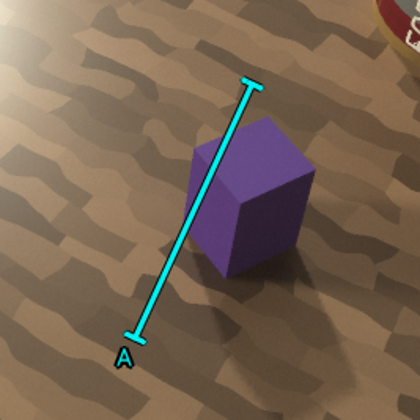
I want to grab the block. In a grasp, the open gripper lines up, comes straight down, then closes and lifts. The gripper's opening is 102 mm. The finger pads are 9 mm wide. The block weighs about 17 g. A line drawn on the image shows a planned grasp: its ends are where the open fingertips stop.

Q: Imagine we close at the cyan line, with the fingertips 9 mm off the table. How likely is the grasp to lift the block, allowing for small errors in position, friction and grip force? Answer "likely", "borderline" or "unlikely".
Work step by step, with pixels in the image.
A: Open fingertips: (135, 337) and (252, 84)
Way in: clear.
The fingers overlap it by 24 mm from their tips.
They meet a corner or a slope.
That's too steep for friction to hold.
Answer: unlikely
